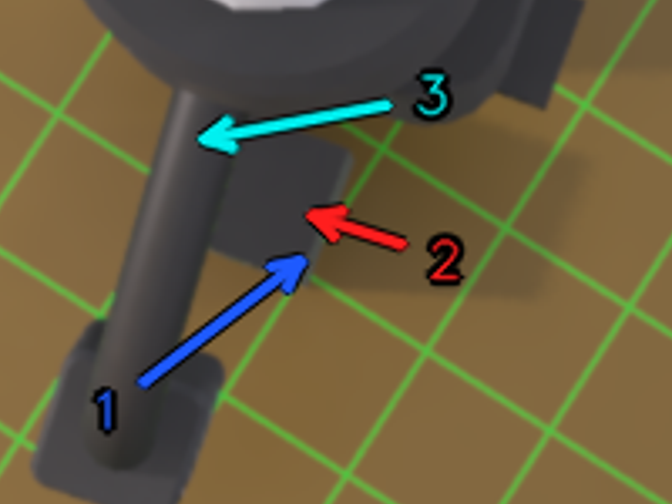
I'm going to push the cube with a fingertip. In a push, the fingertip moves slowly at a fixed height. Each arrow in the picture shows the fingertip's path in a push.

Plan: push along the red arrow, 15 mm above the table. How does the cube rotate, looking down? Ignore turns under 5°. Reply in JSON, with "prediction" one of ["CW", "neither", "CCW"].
{"prediction": "neither"}
